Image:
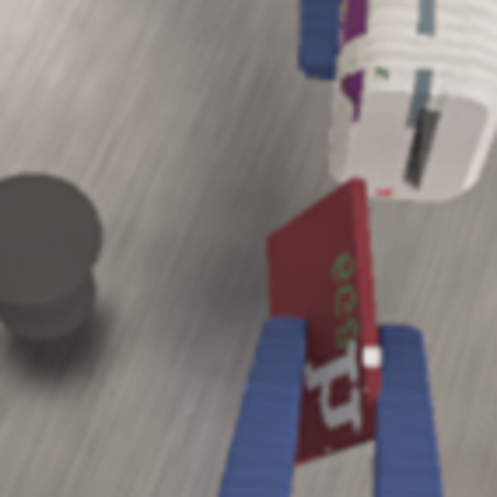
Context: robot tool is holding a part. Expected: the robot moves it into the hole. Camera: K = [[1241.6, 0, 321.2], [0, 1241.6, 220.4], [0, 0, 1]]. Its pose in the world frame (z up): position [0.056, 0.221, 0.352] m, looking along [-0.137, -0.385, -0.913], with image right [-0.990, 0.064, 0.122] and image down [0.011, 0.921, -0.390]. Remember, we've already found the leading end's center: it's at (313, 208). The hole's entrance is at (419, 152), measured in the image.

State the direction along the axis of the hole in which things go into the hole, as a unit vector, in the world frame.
[-0.13, -0.99, 0.00]
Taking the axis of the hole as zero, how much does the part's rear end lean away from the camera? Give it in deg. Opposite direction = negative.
4
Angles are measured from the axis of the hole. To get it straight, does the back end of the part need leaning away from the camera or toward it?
Toward the camera
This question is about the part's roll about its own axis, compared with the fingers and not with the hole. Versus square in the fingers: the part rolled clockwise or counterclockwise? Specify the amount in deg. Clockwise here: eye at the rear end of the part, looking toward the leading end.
29° clockwise
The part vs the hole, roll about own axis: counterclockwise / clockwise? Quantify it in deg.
26° clockwise
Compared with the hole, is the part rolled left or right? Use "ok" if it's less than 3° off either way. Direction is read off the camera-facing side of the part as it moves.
right
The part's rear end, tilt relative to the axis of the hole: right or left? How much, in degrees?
7° right
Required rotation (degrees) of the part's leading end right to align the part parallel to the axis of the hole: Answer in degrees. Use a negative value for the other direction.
7
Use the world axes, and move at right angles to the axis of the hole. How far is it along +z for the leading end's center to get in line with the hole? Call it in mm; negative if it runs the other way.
-3.3
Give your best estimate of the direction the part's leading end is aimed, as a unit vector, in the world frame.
[0.00, -1.00, 0.06]
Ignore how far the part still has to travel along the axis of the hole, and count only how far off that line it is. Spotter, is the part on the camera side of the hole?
Yes
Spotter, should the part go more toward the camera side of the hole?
No
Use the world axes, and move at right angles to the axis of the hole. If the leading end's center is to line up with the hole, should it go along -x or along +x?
-x
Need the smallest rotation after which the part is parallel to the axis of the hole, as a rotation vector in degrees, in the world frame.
[3, 0, -7]
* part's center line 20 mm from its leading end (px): (321, 358)
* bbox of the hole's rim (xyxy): [400, 108, 441, 190]
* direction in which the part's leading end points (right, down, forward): [-0.06, -0.94, 0.33]
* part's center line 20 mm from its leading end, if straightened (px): (302, 355)
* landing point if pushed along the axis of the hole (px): (319, 129)
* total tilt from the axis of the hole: 8°
